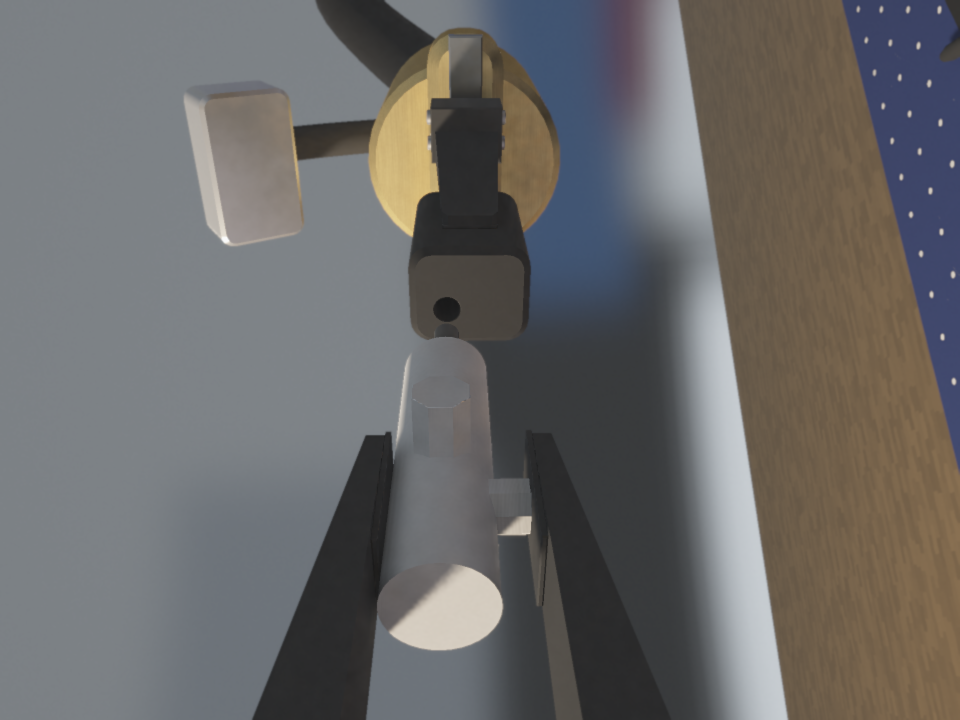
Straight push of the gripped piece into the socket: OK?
Yes. It's lined up and straight, so push it straight in.
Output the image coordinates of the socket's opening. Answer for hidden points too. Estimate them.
[447, 309]
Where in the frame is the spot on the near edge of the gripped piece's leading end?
[446, 323]
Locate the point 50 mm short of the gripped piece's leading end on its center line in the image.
[443, 476]
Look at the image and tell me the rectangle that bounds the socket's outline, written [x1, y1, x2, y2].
[433, 297, 460, 321]
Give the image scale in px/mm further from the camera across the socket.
3.7
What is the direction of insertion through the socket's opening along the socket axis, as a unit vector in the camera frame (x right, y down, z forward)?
[-0.03, -0.50, 0.87]
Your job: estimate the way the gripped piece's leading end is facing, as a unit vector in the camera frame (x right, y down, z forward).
[-0.03, -0.50, 0.87]
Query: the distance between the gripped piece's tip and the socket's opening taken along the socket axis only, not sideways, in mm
13.1 mm
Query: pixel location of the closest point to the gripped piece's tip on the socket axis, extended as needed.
[446, 334]
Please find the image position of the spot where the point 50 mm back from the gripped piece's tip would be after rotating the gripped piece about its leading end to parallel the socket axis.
[443, 475]
